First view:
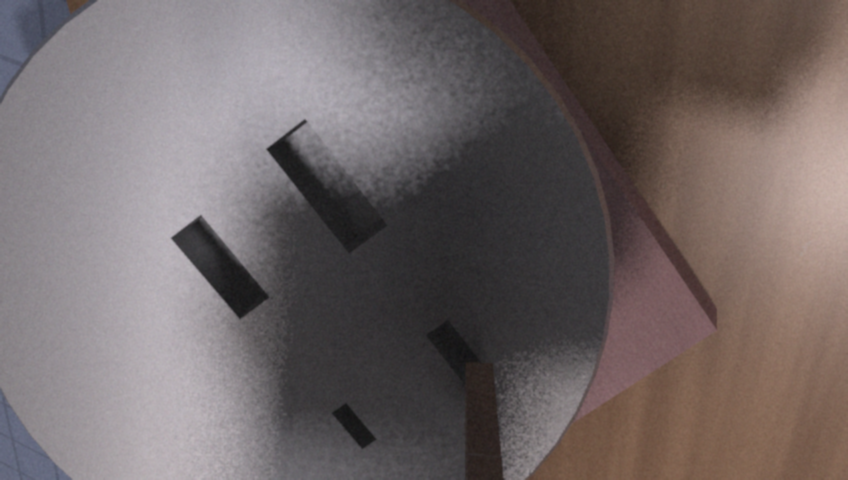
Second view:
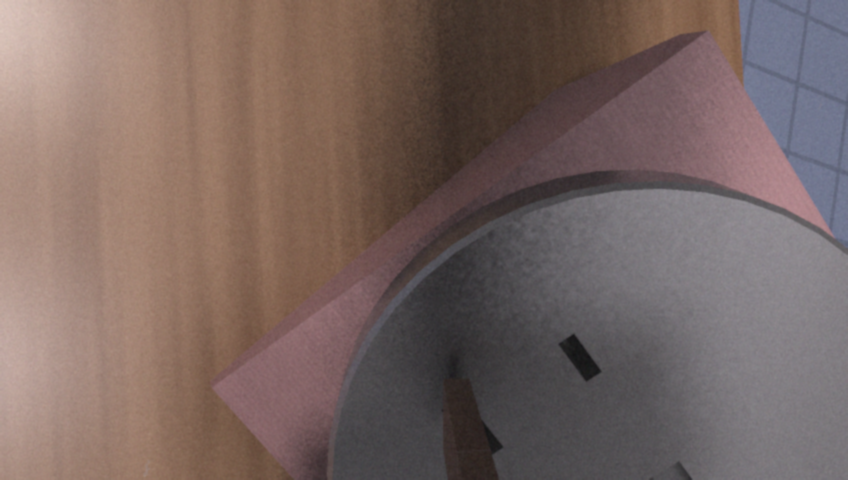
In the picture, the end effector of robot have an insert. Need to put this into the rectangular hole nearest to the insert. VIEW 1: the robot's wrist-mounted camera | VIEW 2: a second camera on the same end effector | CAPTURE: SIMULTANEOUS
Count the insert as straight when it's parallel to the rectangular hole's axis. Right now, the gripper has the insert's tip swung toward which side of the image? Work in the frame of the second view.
Left
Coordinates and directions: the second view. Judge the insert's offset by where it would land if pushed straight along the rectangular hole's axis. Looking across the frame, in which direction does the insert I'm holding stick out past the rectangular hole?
To the left.
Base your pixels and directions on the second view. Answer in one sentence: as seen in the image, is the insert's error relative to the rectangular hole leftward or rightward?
Its error is leftward.
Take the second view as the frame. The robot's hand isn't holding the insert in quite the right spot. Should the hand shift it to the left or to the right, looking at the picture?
It should shift it to the right.
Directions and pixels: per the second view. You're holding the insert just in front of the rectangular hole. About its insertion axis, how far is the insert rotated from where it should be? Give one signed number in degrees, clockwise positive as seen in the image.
+36°
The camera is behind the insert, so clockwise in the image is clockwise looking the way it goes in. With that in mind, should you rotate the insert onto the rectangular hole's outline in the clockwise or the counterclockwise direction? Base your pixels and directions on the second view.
Rotate it in the counterclockwise direction.
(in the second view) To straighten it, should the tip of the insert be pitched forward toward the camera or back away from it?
The tip should be pitched forward toward the camera.
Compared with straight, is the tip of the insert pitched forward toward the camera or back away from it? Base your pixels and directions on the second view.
The tip is pitched back away from the camera.
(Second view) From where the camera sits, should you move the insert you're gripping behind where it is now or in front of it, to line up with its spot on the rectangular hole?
Behind
